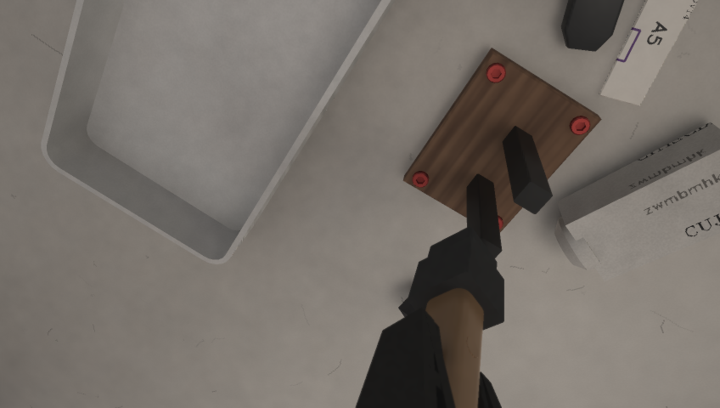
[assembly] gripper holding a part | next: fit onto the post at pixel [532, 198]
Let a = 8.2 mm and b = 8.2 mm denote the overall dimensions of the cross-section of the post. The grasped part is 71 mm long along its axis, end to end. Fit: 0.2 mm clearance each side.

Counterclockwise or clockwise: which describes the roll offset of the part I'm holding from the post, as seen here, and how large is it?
Clockwise, 22°.

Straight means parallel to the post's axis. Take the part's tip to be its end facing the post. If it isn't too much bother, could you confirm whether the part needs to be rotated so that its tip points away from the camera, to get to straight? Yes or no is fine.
No

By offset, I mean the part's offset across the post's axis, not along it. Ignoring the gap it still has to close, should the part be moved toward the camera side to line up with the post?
Yes

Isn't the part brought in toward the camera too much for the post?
No

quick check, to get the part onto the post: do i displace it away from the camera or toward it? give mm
toward the camera, 13.3 mm

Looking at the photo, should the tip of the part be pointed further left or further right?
It should be pointed further left.

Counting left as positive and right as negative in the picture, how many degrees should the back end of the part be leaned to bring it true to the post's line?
-4°

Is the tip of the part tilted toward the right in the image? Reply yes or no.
yes

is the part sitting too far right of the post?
no

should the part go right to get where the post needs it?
yes

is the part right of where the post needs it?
no
